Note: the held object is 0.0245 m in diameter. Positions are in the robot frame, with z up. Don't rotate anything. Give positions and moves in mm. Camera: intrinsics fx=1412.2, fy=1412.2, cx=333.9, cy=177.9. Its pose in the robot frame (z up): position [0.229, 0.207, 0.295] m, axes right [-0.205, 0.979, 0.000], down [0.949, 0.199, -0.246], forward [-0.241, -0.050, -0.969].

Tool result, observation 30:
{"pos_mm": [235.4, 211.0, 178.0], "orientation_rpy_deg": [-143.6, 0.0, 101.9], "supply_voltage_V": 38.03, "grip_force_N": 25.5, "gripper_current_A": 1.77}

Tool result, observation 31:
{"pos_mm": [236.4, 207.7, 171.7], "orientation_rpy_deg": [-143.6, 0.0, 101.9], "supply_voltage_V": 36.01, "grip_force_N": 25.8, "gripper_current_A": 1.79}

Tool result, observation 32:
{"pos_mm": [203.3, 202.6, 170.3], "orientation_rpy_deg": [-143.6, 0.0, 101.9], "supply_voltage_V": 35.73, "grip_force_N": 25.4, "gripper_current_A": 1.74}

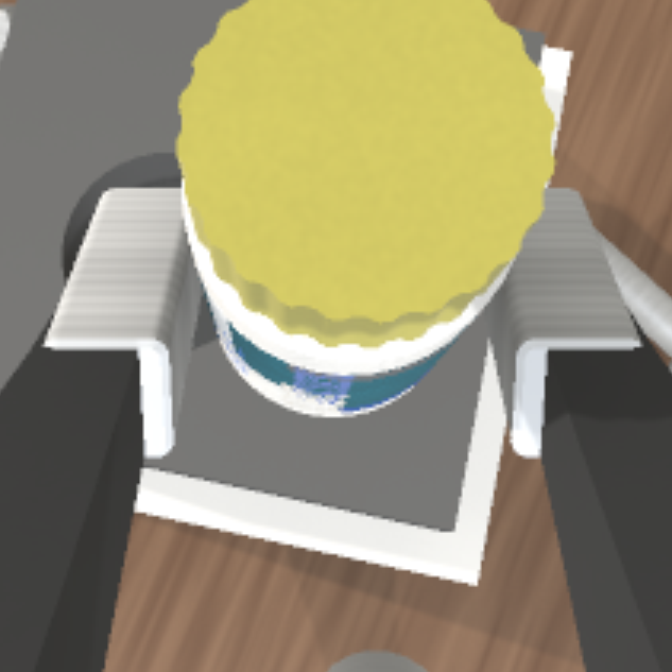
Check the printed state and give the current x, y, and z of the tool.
[203.3, 202.6, 170.3]
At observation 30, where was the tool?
[235.4, 211.0, 178.0]
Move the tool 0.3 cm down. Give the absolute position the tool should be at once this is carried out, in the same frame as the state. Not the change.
[203.3, 202.6, 167.3]
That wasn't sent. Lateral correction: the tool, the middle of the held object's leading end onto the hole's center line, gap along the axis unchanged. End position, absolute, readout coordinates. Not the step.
[196.8, 179.6, 170.3]
